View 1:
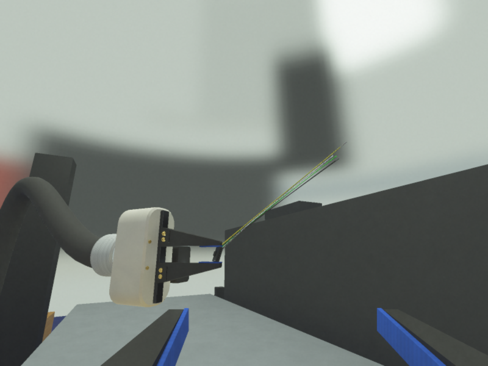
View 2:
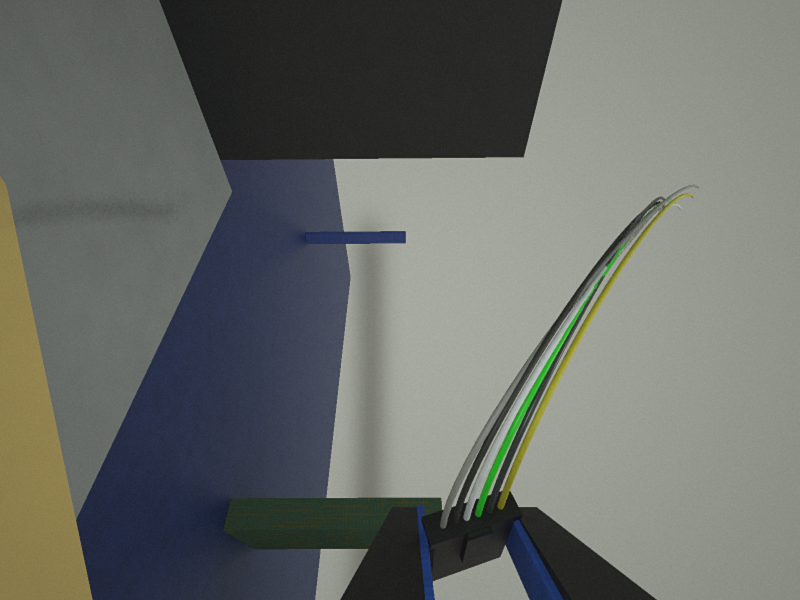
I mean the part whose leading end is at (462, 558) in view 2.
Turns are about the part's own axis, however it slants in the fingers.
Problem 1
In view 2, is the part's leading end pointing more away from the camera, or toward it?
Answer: away

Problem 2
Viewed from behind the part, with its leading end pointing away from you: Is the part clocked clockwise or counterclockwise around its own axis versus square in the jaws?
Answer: counterclockwise

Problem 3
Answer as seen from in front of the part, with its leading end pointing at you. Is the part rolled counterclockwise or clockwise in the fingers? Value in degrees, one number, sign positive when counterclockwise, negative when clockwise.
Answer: -17

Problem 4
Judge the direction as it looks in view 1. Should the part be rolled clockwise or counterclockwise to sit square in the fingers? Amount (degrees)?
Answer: counterclockwise, 17 deg
